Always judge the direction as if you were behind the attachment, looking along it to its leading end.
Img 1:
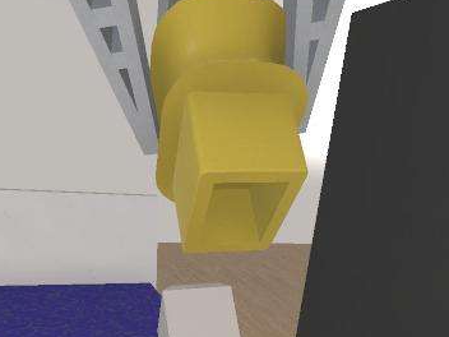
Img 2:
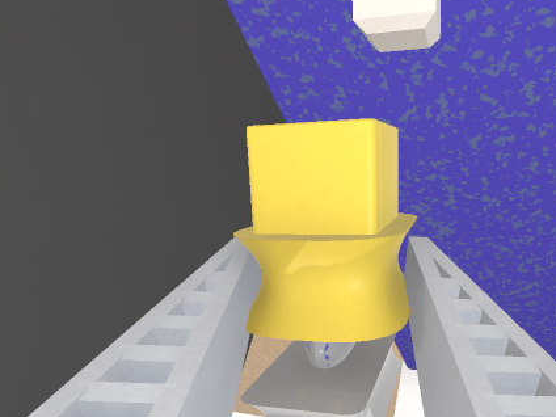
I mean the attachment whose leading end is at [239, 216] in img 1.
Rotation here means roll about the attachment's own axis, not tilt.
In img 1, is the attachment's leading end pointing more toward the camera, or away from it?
toward
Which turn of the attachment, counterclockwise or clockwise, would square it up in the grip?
clockwise
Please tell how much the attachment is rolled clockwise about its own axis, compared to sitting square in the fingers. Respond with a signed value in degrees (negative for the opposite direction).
-14.8
